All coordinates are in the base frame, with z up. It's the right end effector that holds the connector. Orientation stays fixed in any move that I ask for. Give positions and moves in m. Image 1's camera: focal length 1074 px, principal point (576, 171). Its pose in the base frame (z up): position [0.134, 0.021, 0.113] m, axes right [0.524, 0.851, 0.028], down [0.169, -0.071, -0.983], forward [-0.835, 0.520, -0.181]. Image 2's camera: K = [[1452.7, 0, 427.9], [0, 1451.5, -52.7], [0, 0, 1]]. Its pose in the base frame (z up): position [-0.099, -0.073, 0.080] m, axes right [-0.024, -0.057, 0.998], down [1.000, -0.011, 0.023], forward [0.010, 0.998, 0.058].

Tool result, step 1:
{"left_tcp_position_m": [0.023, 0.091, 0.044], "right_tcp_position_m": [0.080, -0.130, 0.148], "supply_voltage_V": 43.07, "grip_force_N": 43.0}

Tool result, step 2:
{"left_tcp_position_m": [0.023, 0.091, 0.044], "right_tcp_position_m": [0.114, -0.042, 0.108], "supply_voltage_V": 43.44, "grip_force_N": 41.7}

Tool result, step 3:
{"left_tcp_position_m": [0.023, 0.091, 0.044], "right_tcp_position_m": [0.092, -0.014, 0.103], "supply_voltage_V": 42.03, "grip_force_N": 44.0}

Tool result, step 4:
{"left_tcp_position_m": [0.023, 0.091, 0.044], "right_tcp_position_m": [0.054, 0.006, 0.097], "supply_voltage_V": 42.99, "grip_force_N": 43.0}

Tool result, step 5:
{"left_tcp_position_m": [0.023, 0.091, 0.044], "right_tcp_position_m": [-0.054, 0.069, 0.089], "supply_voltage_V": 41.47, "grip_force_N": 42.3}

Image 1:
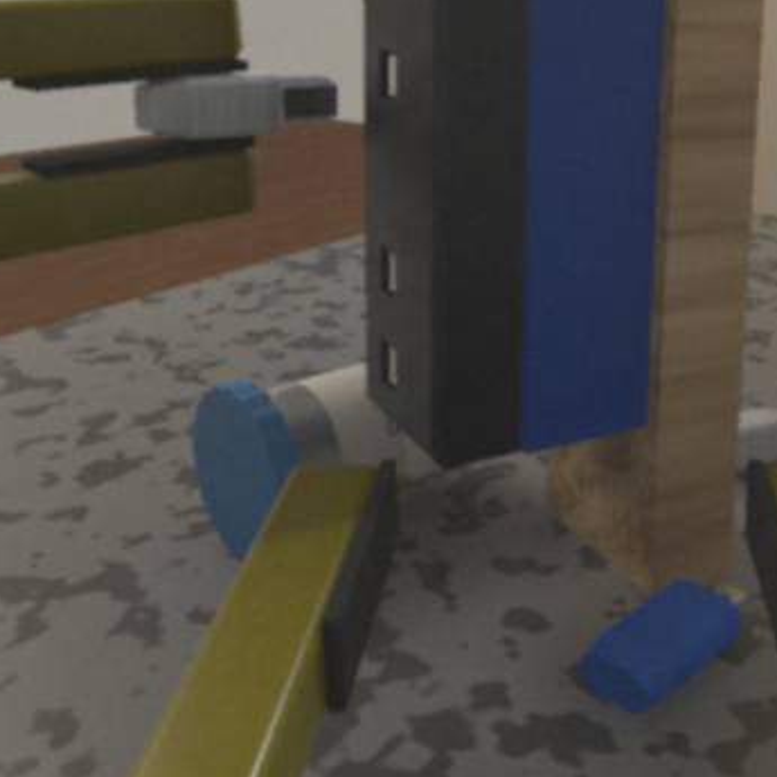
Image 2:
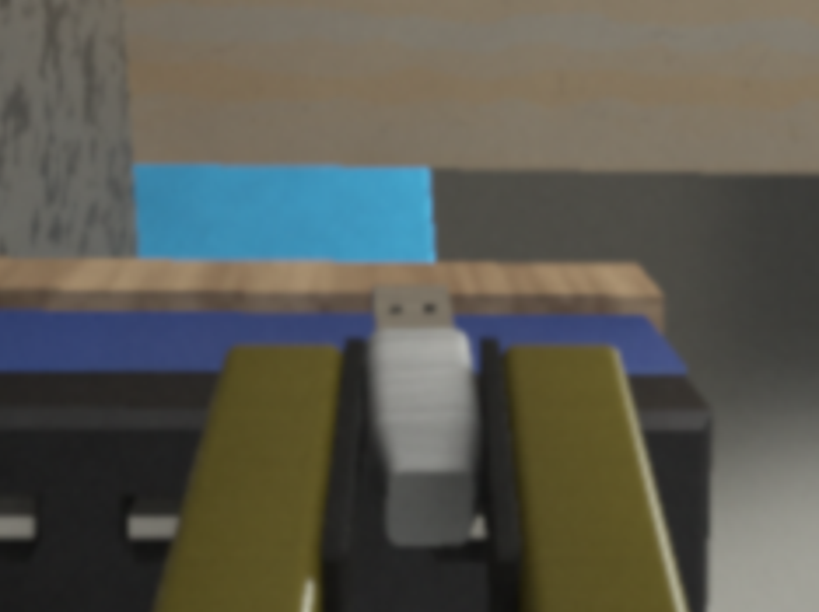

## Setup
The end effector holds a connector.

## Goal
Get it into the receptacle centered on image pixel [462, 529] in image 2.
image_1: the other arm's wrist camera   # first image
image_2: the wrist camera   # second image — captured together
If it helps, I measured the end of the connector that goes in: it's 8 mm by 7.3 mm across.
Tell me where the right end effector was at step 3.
[0.092, -0.014, 0.103]

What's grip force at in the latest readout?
42.3 N

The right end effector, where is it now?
[-0.054, 0.069, 0.089]

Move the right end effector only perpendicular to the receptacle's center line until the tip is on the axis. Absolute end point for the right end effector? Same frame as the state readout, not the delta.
[-0.029, 0.069, 0.096]
